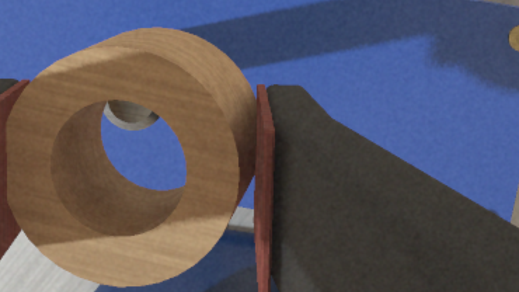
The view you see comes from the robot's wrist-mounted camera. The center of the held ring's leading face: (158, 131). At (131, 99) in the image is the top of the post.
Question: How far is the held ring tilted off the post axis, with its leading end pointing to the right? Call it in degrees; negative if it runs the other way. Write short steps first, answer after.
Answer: Leading end at (158, 131)
20 mm back along its center line: (121, 165)
If it were straight, that would be at (137, 164)
The difference has a component of 16.3 px to the left
At about 8.17 px/mm, that's 16.3 / 8.17 = 2.0 mm
Its rear end leans asin(2.0 / 20) = 6° that way, so its leading end points to the right
Final answer: 6
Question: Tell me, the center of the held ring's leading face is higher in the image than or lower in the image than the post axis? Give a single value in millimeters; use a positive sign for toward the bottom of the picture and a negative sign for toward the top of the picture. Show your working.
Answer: Leading end at (158, 131), post at (131, 99)
Gap along the axis ≈ 7.6 mm
Pushed straight on, it lands at (165, 121)
Its miss has a component of 22.0 px toward the bottom of the picture
Scale that way ≈ 6.68 px/mm
Offset = 22.0 / 6.68 = 3.3 mm
Final answer: 3.3
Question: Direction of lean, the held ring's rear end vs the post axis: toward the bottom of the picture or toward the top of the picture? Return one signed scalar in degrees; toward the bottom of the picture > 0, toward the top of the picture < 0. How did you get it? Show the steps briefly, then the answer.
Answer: Leading end at (158, 131)
20 mm back along its center line: (121, 165)
If it were straight, that would be at (137, 164)
The difference has a component of 1.5 px toward the bottom of the picture
At about 8.05 px/mm, that's 1.5 / 8.05 = 0.2 mm
Its rear end leans asin(0.2 / 20) = 1° that way, so its leading end points toward the top of the picture
Final answer: 1
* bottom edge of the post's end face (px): (131, 122)
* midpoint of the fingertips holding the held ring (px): (142, 151)
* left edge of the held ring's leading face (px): (57, 128)
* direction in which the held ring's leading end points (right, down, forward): [0.16, -0.16, 0.97]
